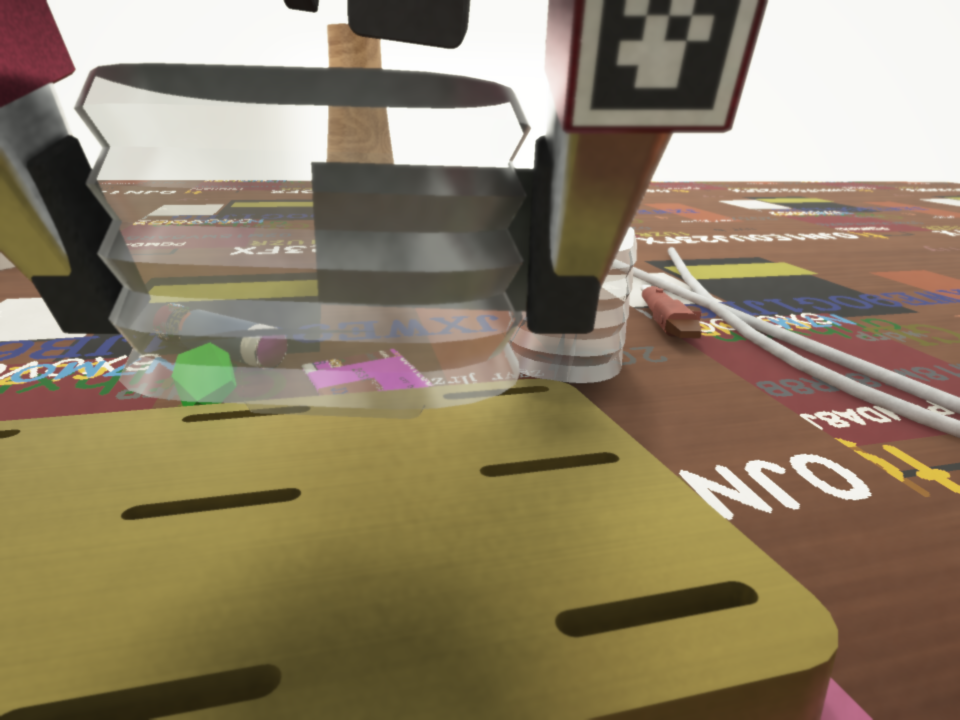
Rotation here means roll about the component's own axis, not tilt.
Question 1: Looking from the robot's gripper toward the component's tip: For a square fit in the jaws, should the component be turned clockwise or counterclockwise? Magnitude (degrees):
Counterclockwise, 2°
